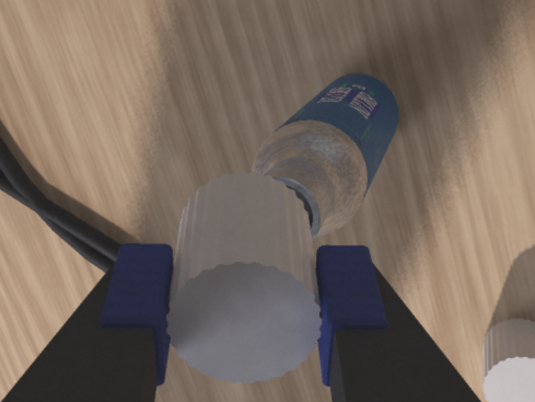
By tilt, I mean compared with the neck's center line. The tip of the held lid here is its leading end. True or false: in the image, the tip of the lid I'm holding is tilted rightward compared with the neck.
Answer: False
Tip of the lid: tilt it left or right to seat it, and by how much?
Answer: Right by 15.9°
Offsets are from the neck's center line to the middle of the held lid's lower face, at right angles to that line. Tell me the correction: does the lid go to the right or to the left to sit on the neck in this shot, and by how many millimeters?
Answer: To the right, 2.5 millimeters
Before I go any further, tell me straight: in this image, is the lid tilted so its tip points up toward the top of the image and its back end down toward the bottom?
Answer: Yes
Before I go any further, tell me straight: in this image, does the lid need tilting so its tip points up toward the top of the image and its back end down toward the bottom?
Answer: No
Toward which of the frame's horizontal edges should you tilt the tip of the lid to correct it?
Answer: Toward the bottom edge
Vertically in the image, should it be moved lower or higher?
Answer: Lower
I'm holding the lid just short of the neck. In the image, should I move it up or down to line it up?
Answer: down
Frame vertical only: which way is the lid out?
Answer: Toward the top
